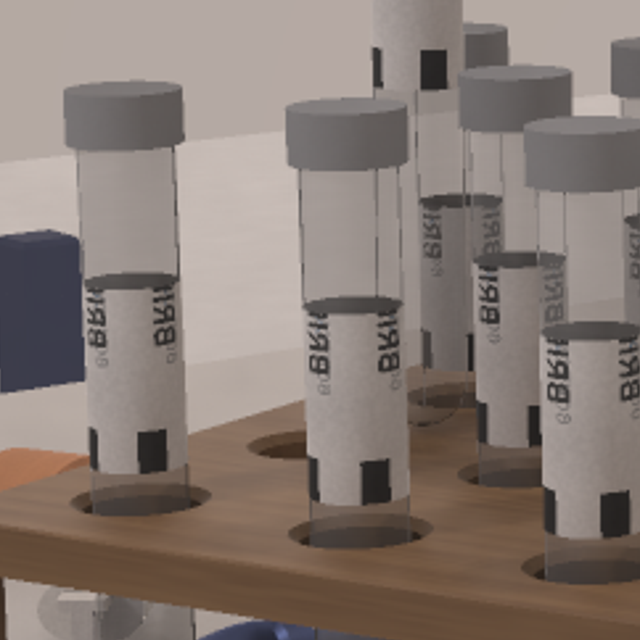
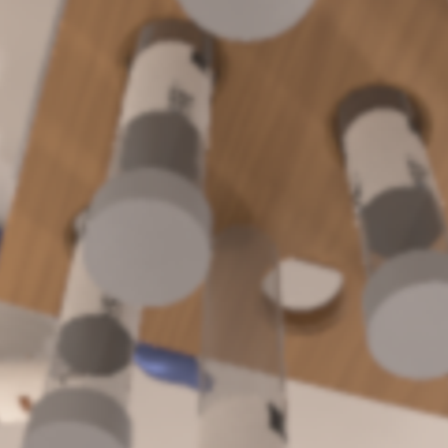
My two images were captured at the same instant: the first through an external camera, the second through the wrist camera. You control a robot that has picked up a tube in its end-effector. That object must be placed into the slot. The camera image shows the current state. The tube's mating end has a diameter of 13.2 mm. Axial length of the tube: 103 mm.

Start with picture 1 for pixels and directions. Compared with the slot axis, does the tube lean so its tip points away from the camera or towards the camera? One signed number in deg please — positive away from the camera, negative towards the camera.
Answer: 0

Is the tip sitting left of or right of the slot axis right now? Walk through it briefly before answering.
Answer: Tip at (423, 424), slot at (313, 444)
Gap along the axis ≈ 0.8 mm
Pushed straight in, it lands at (423, 429)
Its miss has a component of 110.7 px right
Scale that way ≈ 6.86 px/mm
Offset = 110.7 / 6.86 = 16.1 mm
Answer: right

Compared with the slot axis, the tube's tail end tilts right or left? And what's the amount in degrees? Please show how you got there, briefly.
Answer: Tip at (423, 424)
50 mm back along its center line: (418, 92)
If it were straight, that would be at (413, 92)
The difference has a component of 5.4 px right
At about 6.9 px/mm, that's 5.4 / 6.9 = 0.8 mm
Its tail end leans asin(0.8 / 50) = 1° that way, so its tip points left
Answer: 1° right

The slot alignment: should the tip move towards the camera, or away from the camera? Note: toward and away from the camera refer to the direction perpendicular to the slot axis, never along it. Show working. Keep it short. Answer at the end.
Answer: Picture 1: tip at (423, 424), slot at (313, 444)
Picture 2: tip at (242, 242), slot at (303, 296)
Let g be the gap along the axis, d the offset away from picture 1's camera, and s the offset to the right in picture 1
s ≈ 16.1 mm
In picture 1 it looks 2.3 mm out along the axis: 0.97 g + 0.22 d = 2.3
In picture 2 it looks -10.4 mm across the axis (right is positive): -0.97 d - 0.23 s = -10.4
Solving: g = 0.8 mm, d = 6.9 mm
Answer: towards
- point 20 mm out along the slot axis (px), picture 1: (308, 310)
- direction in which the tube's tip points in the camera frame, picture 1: [-0.01, 0.98, 0.18]
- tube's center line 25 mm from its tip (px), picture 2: (242, 322)
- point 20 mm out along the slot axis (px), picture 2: (308, 362)
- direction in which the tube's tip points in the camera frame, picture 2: [0.00, -0.49, 0.87]
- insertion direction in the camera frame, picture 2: [0.00, -0.50, 0.87]
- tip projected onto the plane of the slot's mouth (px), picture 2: (242, 240)

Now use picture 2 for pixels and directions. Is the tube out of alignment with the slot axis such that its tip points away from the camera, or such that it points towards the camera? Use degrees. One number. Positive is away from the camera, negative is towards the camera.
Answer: +1
